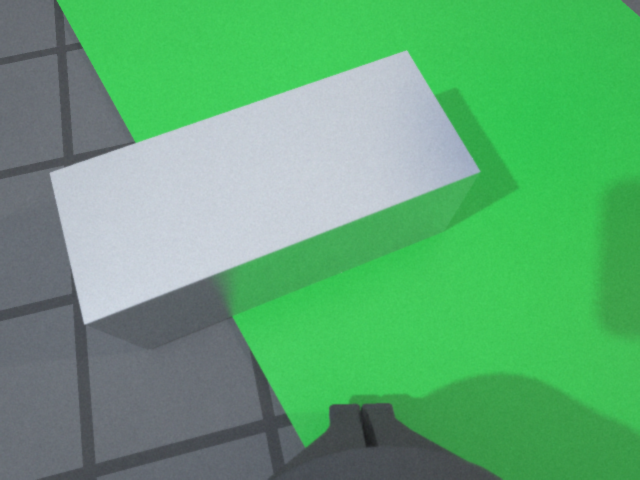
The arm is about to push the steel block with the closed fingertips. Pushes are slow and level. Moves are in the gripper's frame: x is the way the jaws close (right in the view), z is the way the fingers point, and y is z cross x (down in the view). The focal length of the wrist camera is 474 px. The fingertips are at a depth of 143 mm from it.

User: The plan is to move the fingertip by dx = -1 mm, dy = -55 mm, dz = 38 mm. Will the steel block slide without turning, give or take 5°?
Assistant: No.
